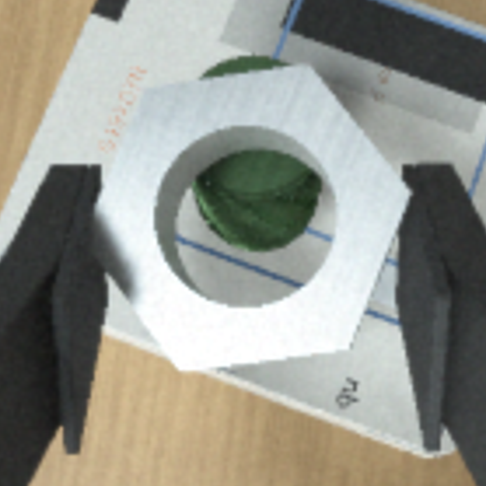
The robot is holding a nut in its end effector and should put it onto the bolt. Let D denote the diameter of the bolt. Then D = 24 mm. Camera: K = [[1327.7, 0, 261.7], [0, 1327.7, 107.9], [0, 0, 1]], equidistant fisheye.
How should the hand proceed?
Swing the nut's top 3.8° right and 5.6° up in the image, pivoting on its bottom. Shift the nut 1 mm left and 18 mm up in the image. Then push it straight on.
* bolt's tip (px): [252, 123]
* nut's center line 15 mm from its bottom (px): [248, 220]
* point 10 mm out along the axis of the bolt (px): [250, 105]
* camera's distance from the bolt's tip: 20.6 cm
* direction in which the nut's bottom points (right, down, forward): [0.08, 0.19, 0.98]
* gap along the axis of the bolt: 6 mm
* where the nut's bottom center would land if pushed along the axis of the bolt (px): [258, 238]
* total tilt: 6.7°
